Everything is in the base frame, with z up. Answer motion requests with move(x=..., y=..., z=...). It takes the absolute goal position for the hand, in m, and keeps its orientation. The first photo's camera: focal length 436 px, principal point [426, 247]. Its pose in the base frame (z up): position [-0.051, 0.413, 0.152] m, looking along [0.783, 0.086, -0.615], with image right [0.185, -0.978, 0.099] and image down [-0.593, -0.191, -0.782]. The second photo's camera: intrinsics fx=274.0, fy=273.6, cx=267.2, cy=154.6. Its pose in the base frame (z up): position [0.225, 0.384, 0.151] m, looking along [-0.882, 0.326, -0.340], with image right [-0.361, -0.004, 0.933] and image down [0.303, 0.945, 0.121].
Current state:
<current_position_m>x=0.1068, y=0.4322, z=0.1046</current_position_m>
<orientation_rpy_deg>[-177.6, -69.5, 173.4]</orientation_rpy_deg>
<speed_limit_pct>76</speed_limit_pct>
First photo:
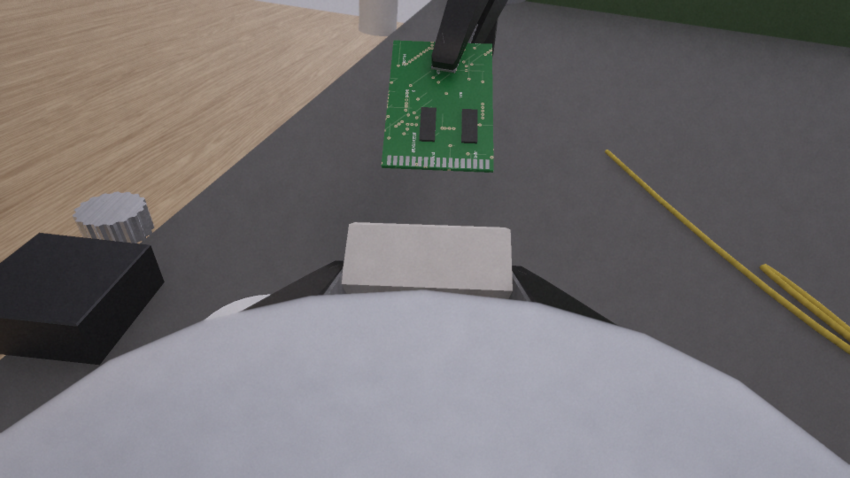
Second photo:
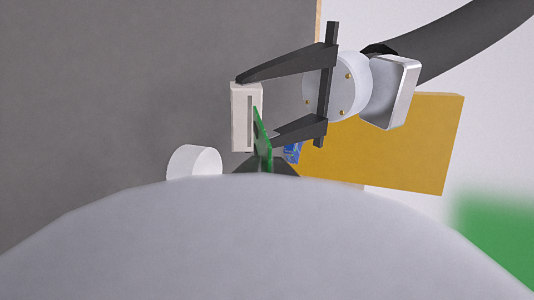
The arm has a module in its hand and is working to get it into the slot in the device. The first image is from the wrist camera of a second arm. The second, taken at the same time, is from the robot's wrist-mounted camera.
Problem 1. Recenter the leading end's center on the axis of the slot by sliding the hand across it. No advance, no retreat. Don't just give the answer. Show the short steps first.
Now at x=0.1068, y=0.4322, z=0.1046
Move by x=0.0006, y=0.0014, z=-0.0016
x: 0.1068 + 0.0006 = 0.1074
y: 0.4322 + 0.0014 = 0.4336
z: 0.1046 - 0.0016 = 0.1030
Answer: move(x=0.1074, y=0.4336, z=0.1030)
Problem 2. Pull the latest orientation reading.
[-177.6, -69.5, 173.4]
